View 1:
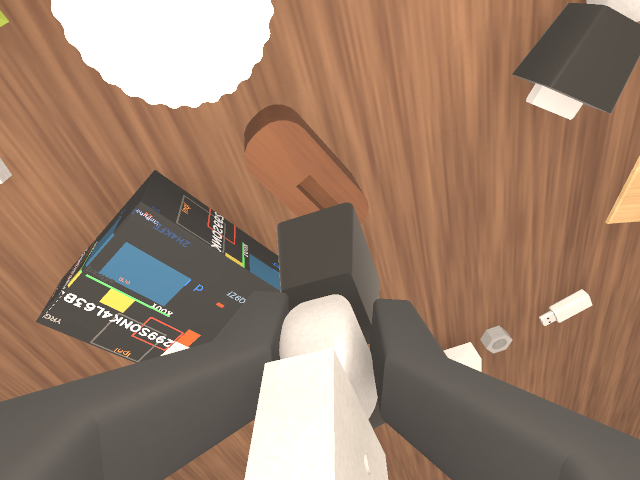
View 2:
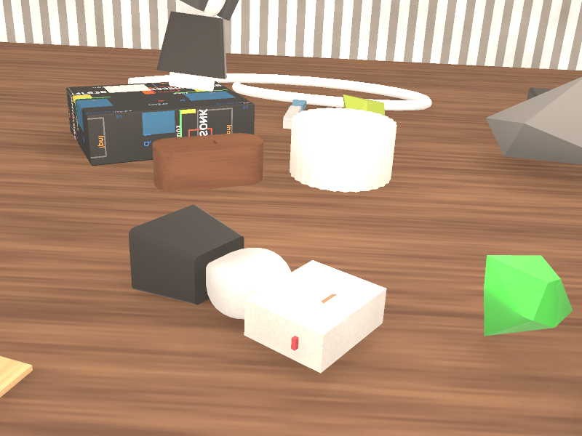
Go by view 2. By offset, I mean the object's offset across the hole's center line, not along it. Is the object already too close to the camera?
No
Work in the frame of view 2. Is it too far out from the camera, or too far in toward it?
Too far out from the camera, 2.6 mm.
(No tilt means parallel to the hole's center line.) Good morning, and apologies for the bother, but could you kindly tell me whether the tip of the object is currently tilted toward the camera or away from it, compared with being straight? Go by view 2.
Toward
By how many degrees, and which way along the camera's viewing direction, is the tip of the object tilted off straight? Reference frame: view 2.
9° toward the camera
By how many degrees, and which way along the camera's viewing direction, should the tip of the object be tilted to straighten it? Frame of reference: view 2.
9° away from the camera
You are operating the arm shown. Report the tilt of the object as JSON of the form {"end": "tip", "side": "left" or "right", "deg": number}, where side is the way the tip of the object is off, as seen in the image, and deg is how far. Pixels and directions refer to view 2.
{"end": "tip", "side": "left", "deg": 7}
